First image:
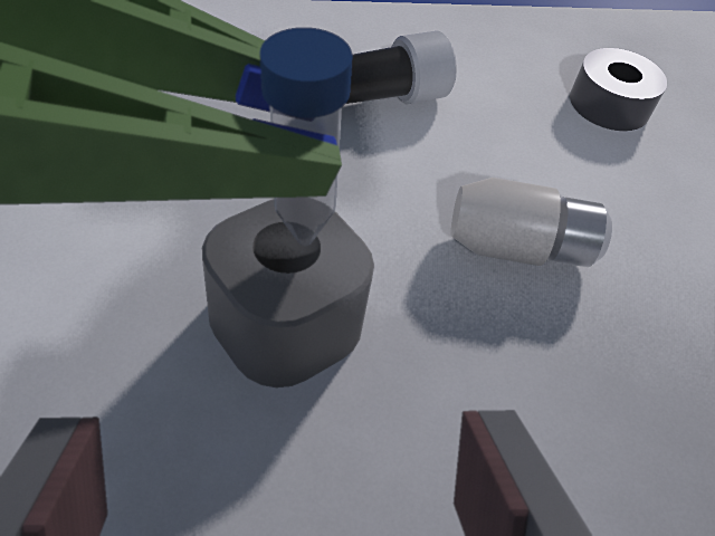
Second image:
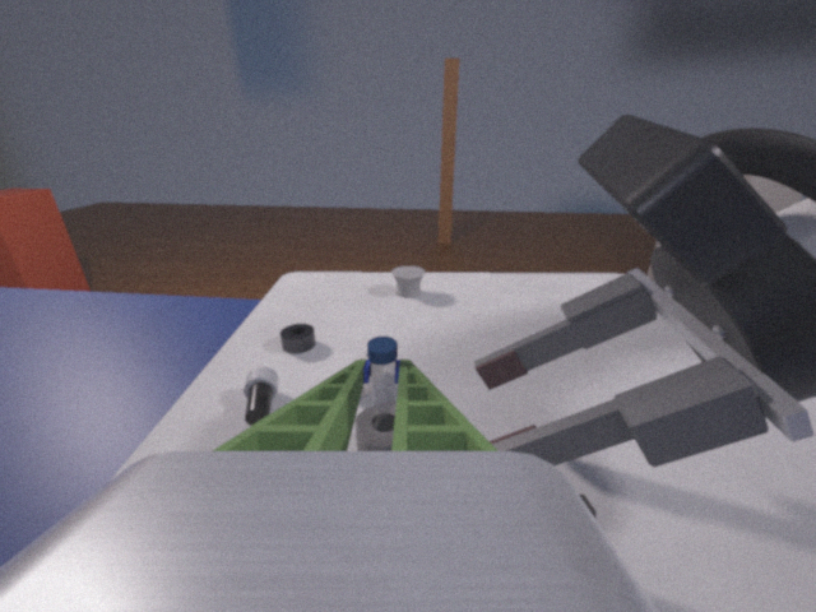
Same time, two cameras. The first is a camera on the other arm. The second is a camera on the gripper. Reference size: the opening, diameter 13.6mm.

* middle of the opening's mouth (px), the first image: (287, 246)
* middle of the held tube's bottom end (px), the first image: (305, 240)
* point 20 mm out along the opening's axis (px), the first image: (290, 173)
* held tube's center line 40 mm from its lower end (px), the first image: (306, 69)
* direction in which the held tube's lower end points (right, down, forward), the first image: [-0.06, 0.62, 0.78]
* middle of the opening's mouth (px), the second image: (384, 422)
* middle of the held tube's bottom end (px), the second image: (384, 415)
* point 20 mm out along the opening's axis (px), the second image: (383, 390)
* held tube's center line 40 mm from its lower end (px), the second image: (382, 349)
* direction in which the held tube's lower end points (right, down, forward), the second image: [0.00, 0.88, 0.47]
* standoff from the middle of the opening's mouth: 1.6 mm
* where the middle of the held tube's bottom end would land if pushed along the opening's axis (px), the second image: (385, 417)
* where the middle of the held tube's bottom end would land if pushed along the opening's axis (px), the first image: (304, 245)

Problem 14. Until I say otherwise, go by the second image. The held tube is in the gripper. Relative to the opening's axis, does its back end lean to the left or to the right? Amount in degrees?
0°

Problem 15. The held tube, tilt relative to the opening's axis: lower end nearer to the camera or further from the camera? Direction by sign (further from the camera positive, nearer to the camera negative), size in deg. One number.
2

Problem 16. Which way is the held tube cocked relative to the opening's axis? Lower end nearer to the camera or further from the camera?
further

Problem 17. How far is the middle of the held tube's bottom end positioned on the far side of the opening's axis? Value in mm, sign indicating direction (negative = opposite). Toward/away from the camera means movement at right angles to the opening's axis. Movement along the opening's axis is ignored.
3.6

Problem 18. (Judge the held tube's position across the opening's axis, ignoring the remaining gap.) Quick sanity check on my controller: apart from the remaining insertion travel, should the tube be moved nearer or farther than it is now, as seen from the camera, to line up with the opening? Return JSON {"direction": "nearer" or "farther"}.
{"direction": "nearer"}
